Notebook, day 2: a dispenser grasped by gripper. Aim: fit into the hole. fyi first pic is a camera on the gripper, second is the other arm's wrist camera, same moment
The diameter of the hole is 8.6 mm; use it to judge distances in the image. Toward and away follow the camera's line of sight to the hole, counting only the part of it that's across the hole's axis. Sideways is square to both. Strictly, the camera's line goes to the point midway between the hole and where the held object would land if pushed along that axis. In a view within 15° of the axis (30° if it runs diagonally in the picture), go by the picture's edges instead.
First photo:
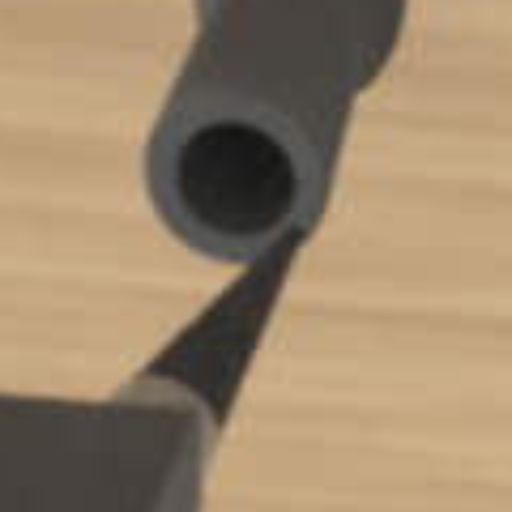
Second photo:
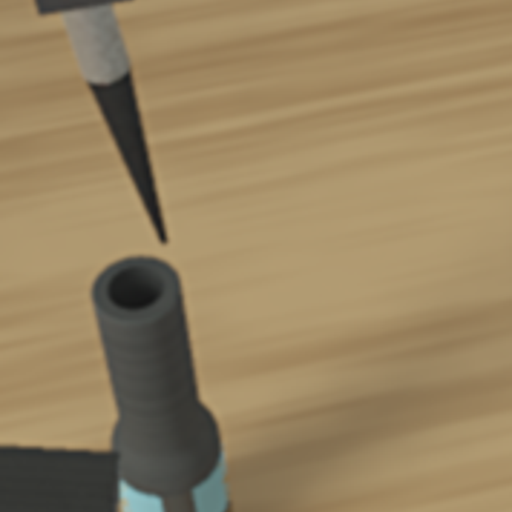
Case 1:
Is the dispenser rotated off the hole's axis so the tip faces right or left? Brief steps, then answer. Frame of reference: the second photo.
Tip at (164, 241)
30 mm back along its center line: (113, 89)
If it were straight, that would be at (139, 94)
The difference has a component of 24.8 px left
At about 7.6 px/mm, that's 24.8 / 7.6 = 3.3 mm
Its back end leans asin(3.3 / 30) = 6° that way, so its tip points right
Final answer: Right

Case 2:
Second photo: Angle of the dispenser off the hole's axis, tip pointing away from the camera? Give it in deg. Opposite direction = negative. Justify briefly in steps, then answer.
If it were straight, the dispenser would be seen about 42° from end-on
It's seen about 46° from end-on
Its back end leans 46 - 42 = 4° away from the camera, so its tip points toward the camera
Final answer: -4

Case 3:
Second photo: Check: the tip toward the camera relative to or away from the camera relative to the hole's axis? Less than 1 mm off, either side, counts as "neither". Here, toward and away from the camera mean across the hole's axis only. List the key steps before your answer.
The second photo: tip at (164, 241), hole at (135, 287)
The first photo: tip at (295, 233), hole at (235, 180)
Let g be the gap along the axis, d the offset away from the second photo's camera, and s the offset to the right in the second photo
s ≈ 5.3 mm
In the second photo it looks 5.8 mm out along the axis: 0.65 g + 0.76 d - 0.01 s = 5.8
In the first photo it looks 1.8 mm out along the axis: 0.4 g - 0.88 d - 0.27 s = 1.8
Solving: g = 8.7 mm, d = 0.3 mm
Final answer: neither
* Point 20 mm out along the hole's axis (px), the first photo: (193, 299)
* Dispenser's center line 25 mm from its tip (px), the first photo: (201, 371)
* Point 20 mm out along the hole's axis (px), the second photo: (118, 197)
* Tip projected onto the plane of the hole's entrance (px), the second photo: (170, 279)
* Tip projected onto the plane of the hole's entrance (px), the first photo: (309, 184)
